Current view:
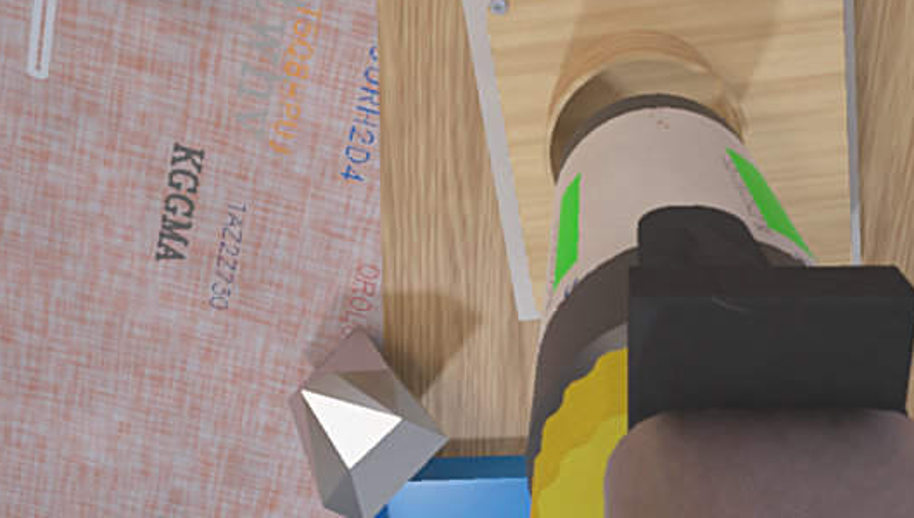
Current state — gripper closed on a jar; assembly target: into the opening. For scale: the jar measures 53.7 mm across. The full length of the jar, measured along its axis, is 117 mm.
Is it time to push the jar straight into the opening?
Yes. It's lined up and straight, so guide it straight in.
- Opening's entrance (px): x=646, y=155
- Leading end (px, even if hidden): x=653, y=184
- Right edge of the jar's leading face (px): x=742, y=165
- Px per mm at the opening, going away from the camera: 3.0
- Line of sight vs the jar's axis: 23.1°
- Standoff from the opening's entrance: 24 mm
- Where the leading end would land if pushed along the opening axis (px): x=646, y=155
